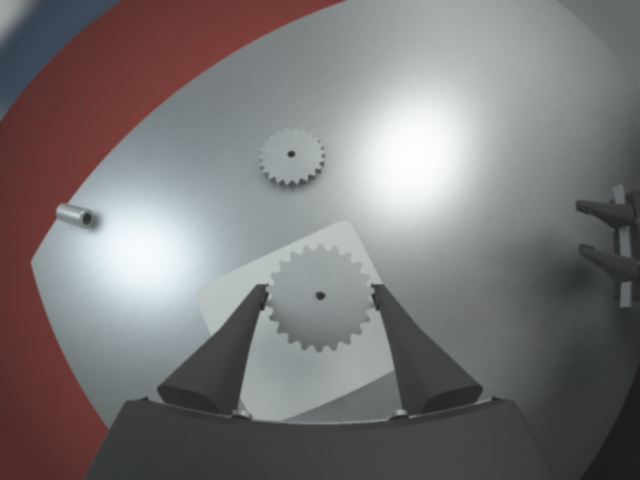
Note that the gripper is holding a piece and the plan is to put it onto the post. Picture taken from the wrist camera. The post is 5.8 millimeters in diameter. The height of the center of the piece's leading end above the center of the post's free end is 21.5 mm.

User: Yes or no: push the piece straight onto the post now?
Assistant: No. Shift the piece 0.003 m toward the top of the picture. Then slide it straight on.

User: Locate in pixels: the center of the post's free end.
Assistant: (320, 294)

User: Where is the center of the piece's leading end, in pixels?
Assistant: (319, 298)

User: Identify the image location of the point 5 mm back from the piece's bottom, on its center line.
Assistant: (319, 298)

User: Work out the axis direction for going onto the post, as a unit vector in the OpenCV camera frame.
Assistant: [0.00, 0.25, 0.97]

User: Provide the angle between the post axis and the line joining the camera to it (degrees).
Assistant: 2.5

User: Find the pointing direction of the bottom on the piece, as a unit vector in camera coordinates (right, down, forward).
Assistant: [0.00, 0.24, 0.97]

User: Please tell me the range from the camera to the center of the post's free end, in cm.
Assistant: 14.8 cm

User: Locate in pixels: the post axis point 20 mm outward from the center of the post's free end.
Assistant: (320, 292)

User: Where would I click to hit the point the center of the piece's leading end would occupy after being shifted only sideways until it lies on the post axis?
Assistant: (320, 292)

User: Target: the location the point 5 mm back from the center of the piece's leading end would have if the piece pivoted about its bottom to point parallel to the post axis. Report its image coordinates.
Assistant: (319, 298)

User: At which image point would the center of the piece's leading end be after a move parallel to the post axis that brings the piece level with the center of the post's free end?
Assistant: (319, 299)
